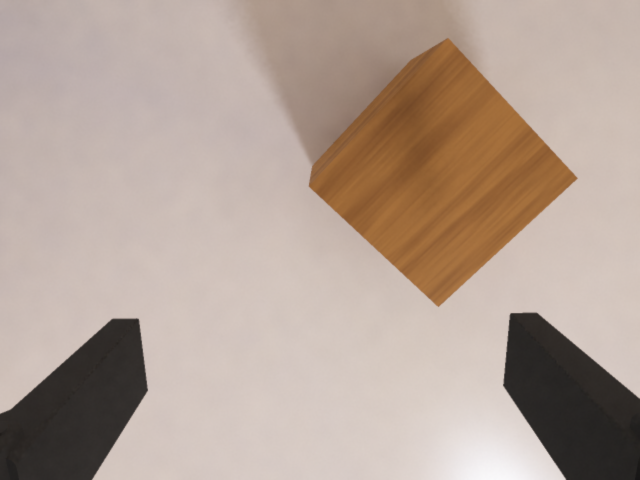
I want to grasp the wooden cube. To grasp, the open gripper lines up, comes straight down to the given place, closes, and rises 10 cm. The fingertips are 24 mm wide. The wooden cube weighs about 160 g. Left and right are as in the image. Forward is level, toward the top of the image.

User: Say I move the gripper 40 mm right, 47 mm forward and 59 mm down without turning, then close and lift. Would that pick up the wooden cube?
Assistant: Yes.

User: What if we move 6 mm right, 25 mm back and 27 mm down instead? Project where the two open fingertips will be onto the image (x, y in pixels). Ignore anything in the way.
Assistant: [193, 380] and [487, 376]
